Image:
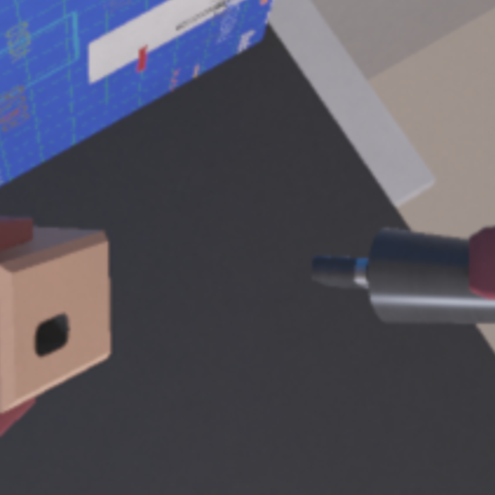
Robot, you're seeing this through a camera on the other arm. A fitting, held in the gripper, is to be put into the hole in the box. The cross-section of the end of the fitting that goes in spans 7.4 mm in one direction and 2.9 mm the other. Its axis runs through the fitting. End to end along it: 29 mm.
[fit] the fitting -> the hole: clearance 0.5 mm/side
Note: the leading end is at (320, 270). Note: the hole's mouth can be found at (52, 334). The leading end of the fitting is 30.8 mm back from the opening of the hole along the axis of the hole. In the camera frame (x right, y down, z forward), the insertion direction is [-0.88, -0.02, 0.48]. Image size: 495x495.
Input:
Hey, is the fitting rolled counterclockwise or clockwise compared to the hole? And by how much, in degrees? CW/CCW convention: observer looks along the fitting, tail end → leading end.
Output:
Clockwise, 18 degrees

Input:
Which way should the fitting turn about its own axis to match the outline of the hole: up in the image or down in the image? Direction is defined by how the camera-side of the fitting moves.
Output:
Down

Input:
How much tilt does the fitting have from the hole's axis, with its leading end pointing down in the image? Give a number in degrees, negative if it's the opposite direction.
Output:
0

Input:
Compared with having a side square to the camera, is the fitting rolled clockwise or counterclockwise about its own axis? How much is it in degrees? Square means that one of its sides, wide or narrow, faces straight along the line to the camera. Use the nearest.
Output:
Clockwise, 7 degrees

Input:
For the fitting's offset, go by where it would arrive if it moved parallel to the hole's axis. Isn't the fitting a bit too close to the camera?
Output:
No

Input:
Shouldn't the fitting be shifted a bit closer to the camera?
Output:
Yes

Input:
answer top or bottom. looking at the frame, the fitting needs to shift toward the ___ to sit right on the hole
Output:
bottom

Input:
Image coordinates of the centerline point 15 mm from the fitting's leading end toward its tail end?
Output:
(451, 279)

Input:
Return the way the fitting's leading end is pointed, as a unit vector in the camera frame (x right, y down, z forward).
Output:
[-0.87, -0.03, 0.48]

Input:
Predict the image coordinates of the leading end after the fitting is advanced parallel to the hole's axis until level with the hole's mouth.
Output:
(88, 254)

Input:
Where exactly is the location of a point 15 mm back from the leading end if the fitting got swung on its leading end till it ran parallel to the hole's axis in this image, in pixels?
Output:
(451, 279)
